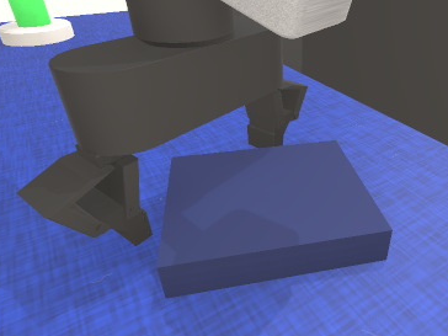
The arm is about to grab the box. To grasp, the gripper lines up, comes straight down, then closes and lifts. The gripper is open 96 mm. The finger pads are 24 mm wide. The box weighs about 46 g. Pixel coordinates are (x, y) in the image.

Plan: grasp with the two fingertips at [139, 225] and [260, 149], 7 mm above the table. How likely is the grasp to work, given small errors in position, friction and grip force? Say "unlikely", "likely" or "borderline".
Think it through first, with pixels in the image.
Way in: clear.
The fingers overlap it by 13 mm from their tips.
They meet a corner or a slope.
That's too steep for friction to hold.
Answer: unlikely
